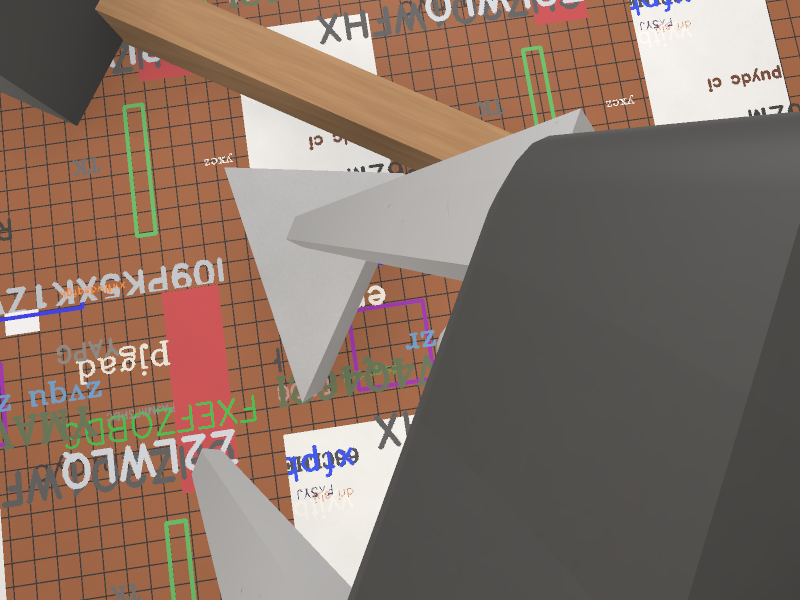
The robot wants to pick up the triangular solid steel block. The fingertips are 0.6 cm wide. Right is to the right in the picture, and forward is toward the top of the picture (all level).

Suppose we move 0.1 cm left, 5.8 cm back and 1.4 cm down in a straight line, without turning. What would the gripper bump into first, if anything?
Nothing
